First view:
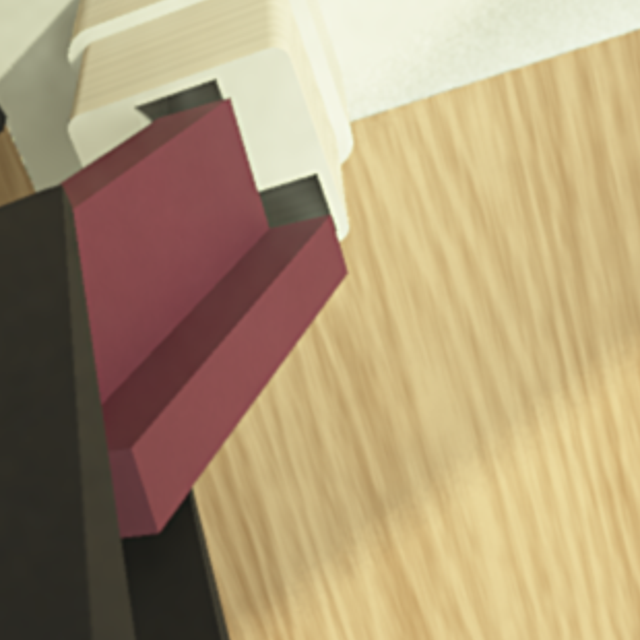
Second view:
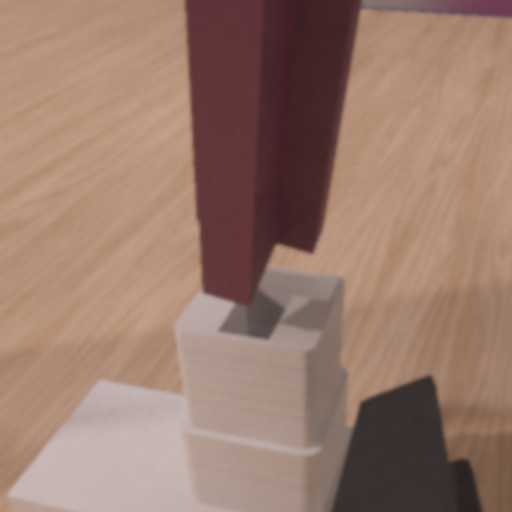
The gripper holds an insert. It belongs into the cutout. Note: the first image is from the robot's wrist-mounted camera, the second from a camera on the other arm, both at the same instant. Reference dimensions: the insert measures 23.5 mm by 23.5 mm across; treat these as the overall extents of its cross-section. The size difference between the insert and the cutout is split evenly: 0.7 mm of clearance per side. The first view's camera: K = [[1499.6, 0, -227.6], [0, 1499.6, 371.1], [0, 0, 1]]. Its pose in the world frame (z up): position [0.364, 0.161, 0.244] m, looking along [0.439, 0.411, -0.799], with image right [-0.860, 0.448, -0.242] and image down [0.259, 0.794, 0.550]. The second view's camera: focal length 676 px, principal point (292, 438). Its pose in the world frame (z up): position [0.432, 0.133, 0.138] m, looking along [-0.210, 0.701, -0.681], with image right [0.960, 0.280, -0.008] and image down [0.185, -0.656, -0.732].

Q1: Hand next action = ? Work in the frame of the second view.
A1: Swing the insert's rear end 4° to the left and 19° further from the camera, pivoting on its leading end. Move the insert 2.7 mm to the right and 0.6 mm further from the camera. Then push it straight in.
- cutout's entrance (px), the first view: (207, 178)
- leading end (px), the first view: (221, 202)
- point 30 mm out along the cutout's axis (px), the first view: (204, 300)
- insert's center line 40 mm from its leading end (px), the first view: (110, 303)
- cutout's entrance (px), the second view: (263, 301)
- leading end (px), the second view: (246, 254)
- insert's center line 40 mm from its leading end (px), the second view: (254, 45)
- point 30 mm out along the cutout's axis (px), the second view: (256, 147)
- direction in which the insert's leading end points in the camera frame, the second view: [-0.09, 0.47, 0.88]
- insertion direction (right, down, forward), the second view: [0.01, 0.73, 0.68]
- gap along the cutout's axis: 10.7 mm
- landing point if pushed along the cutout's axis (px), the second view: (249, 304)
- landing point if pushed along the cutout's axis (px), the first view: (222, 162)
